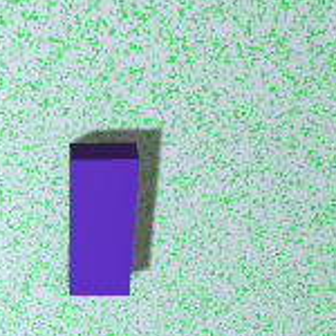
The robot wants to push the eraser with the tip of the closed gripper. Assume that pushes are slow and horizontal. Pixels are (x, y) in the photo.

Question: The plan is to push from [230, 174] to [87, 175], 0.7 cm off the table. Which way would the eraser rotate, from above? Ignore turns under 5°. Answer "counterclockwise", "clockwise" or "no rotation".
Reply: counterclockwise

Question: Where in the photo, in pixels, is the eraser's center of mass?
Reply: [101, 222]

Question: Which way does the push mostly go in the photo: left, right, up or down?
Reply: left
